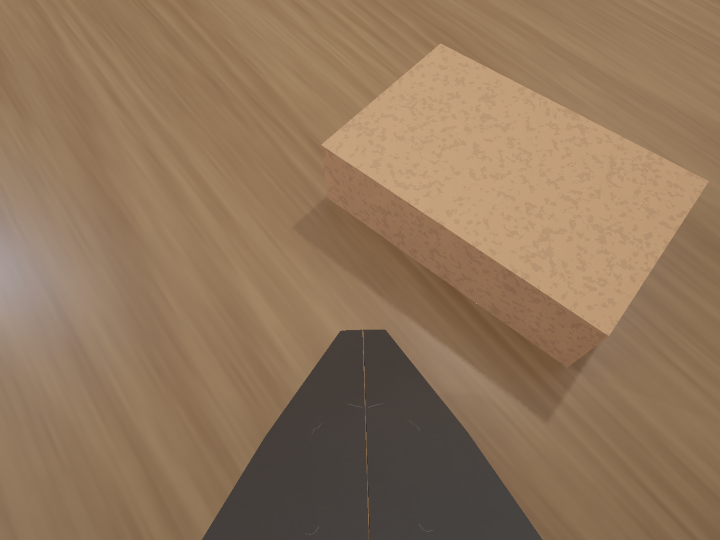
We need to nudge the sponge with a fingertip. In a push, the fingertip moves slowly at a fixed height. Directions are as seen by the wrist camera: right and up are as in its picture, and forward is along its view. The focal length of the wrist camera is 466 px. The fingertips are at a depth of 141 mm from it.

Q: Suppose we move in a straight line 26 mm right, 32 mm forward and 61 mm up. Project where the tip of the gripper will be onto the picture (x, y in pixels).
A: (431, 158)

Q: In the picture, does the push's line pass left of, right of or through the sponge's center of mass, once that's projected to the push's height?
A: Left of it

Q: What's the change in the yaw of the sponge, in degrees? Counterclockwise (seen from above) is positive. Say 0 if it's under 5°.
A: -26
